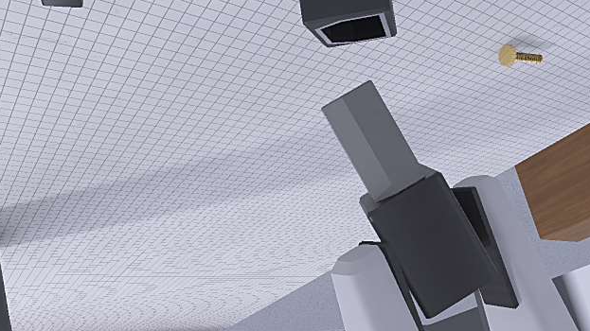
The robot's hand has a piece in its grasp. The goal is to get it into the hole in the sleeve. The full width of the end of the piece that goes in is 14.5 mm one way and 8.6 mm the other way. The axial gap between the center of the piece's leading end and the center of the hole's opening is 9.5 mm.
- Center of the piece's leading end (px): [343, 95]
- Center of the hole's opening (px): [354, 31]
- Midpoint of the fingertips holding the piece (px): [418, 213]
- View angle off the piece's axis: 90°
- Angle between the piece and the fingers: 9°
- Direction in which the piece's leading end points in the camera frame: [-0.50, -0.87, -0.05]
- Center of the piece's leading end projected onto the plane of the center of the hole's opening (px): [334, 37]
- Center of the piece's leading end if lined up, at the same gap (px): [363, 90]
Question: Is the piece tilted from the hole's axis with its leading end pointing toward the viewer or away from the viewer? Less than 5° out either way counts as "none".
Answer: Toward
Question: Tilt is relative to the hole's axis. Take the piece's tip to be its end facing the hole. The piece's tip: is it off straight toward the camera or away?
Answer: Toward, by 7°.
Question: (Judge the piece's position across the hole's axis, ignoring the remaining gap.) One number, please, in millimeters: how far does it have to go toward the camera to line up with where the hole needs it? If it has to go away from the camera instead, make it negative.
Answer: +2.4 mm
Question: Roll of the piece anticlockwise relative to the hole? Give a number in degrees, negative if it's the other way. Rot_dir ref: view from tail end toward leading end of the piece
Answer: -10
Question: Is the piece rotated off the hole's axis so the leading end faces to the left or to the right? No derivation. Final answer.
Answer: Left
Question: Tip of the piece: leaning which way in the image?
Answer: Left
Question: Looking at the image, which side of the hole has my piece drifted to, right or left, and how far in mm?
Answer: Left, 3.3 mm
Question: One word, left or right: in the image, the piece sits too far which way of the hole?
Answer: left
